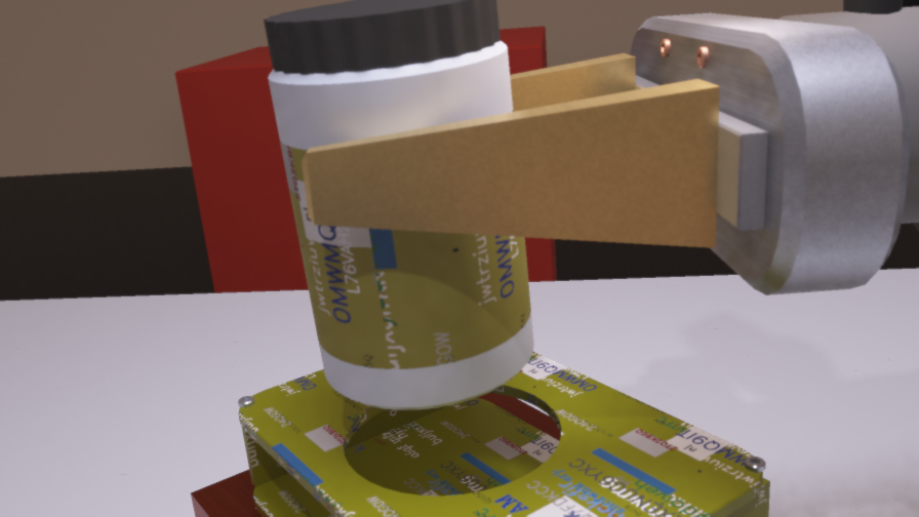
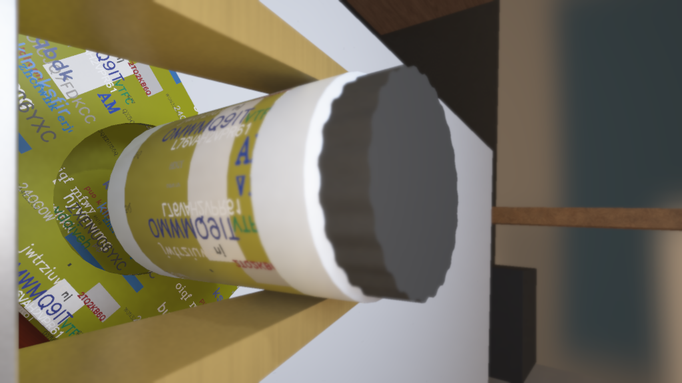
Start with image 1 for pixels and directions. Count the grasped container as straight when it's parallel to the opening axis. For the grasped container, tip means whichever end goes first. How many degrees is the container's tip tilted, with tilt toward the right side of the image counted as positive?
2°

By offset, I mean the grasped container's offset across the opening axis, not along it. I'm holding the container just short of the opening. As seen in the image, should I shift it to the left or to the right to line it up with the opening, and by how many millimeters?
To the right, 5 mm

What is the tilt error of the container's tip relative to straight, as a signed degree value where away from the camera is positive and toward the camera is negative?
+2°

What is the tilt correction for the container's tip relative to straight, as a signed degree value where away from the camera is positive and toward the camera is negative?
-2°

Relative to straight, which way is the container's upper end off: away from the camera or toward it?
Its upper end is off toward the camera.

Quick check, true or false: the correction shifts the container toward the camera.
True

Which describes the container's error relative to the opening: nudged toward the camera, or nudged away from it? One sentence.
It's nudged away from the camera.

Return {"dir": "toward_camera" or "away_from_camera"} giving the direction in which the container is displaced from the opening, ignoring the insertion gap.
{"dir": "away_from_camera"}
